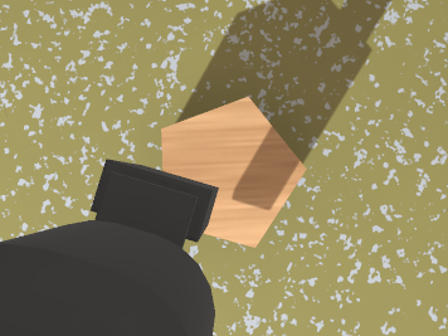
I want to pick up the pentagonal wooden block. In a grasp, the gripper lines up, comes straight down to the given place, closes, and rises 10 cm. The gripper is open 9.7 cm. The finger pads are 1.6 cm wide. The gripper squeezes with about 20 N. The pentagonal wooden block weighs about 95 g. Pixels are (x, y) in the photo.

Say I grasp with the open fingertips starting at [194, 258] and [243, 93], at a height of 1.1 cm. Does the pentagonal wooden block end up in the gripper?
Yes
